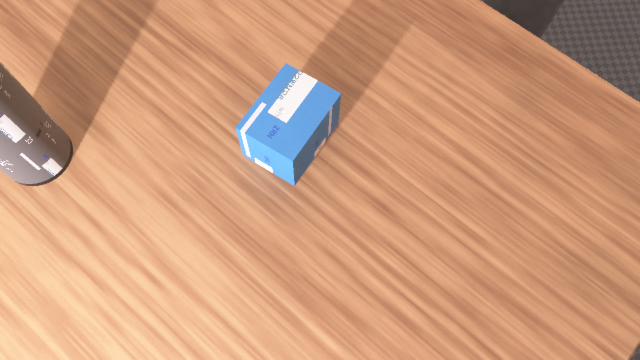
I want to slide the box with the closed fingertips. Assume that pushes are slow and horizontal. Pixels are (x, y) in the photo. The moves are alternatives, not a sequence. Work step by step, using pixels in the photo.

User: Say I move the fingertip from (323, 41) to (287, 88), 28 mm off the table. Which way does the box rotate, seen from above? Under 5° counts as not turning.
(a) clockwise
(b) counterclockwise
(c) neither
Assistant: Center of mass: (290, 125)
Looking along the push, its line passes 18 mm right of the center of mass.
Pushing on the right turns it counterclockwise.
Answer: b

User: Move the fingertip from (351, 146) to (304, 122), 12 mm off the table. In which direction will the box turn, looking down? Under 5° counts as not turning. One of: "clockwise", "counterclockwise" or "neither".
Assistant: Center of mass: (290, 125)
Looking along the push, its line passes 13 mm right of the center of mass.
Pushing on the right turns it counterclockwise.
Answer: counterclockwise

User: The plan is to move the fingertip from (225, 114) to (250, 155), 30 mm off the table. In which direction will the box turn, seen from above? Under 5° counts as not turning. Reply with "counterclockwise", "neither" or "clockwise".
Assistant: Center of mass: (290, 125)
Looking along the push, its line passes 39 mm right of the center of mass.
Pushing on the right turns it counterclockwise.
Answer: counterclockwise
